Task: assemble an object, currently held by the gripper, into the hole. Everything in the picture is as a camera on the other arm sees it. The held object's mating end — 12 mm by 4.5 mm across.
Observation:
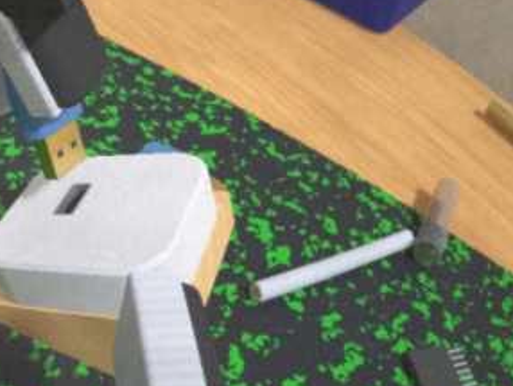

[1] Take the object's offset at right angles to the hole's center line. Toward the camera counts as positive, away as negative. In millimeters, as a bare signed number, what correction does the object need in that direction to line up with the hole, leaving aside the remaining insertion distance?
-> 2
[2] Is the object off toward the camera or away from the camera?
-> away from the camera
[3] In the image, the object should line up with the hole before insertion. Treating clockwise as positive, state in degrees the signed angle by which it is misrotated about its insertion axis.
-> +11.7°
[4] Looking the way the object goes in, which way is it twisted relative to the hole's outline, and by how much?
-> Clockwise, 11.7°
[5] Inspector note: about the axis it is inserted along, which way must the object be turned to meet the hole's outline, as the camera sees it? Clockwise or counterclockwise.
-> counterclockwise
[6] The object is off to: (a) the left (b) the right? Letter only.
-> b
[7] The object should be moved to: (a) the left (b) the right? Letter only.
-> a
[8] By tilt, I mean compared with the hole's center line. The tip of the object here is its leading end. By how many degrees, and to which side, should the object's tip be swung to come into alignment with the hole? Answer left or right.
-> 3.7 degrees, right
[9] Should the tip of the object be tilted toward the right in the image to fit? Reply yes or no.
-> yes
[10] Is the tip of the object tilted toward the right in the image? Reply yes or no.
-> no
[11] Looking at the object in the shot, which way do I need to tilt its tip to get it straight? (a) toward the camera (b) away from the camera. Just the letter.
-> b
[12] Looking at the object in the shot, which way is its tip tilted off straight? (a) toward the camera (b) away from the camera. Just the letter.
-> a
